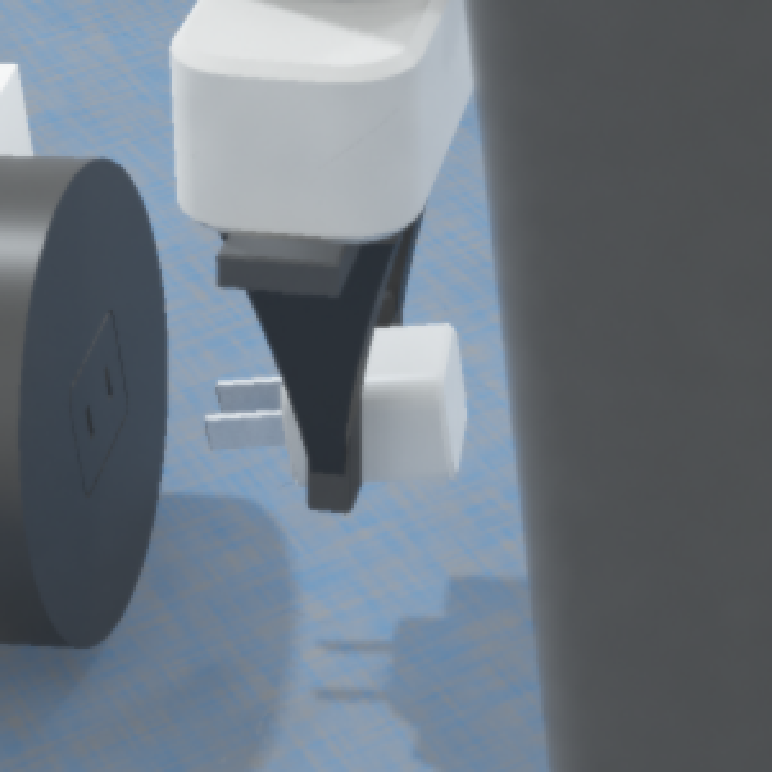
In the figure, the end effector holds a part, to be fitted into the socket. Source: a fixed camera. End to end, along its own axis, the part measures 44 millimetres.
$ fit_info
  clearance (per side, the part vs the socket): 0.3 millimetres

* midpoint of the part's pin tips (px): (212, 415)
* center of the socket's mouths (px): (99, 402)
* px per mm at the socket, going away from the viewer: 1.6
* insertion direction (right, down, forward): [-0.98, -0.04, 0.22]
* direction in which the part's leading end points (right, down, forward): [-0.98, 0.07, 0.17]
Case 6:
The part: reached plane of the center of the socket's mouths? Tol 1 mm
no
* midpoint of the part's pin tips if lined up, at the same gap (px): (215, 407)
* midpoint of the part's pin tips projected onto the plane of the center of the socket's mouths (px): (95, 410)
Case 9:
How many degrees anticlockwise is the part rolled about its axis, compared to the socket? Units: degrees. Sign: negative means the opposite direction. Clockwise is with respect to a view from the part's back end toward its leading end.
-6
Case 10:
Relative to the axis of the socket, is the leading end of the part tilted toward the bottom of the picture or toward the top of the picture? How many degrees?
6° down
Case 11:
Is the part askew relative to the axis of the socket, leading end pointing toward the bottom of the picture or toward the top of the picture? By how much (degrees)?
6° down
